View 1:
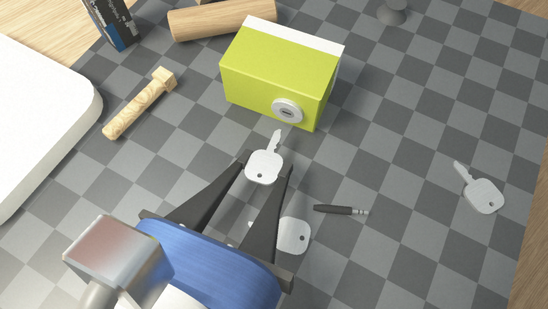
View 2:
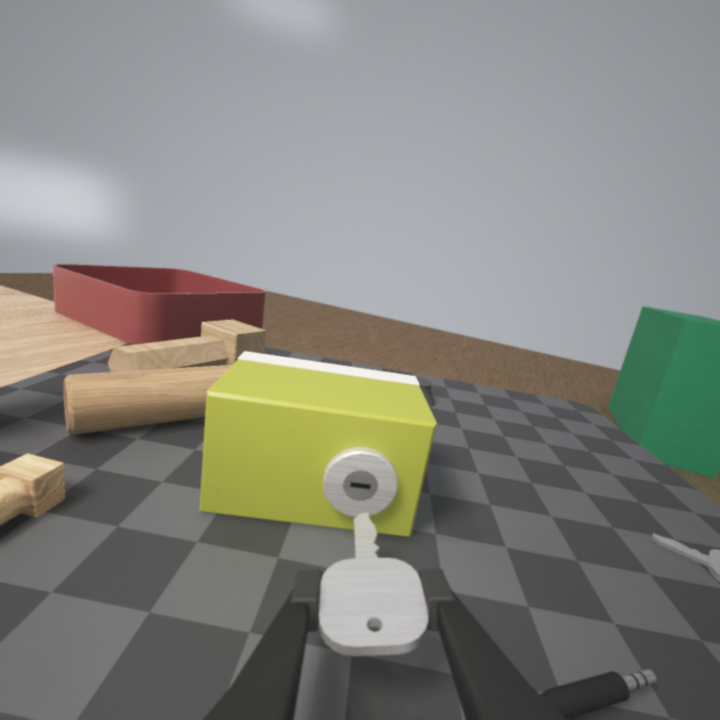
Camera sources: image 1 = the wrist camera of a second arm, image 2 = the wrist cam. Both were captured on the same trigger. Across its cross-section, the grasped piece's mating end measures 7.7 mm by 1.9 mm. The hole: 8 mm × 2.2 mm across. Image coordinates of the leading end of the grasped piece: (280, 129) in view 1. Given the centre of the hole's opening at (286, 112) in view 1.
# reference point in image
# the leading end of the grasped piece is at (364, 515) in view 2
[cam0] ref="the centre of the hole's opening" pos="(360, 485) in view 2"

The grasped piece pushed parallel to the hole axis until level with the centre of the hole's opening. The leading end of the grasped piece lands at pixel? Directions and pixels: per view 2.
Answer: (363, 487)

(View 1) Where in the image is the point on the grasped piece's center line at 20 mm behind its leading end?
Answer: (271, 150)

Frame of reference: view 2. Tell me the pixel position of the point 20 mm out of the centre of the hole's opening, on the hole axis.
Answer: (361, 518)

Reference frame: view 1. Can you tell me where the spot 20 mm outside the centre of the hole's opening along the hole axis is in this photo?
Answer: (277, 132)

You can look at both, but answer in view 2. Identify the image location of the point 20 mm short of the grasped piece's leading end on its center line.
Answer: (368, 557)

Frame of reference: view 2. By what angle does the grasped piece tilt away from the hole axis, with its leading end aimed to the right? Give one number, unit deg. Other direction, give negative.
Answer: -1

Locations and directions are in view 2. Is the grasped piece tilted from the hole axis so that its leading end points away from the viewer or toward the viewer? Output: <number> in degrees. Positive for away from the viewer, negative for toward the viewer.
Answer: 0

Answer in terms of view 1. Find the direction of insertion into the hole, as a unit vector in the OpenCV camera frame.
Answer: [0.39, -0.83, 0.39]

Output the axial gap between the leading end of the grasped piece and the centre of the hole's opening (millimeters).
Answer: 17.0

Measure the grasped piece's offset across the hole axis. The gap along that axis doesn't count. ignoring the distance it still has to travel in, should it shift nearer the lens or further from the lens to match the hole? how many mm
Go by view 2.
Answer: nearer the lens, 0.8 mm

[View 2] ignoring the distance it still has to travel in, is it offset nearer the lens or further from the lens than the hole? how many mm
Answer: further from the lens, 0.8 mm

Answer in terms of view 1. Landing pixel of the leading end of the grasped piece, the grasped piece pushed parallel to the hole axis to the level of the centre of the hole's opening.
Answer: (288, 113)
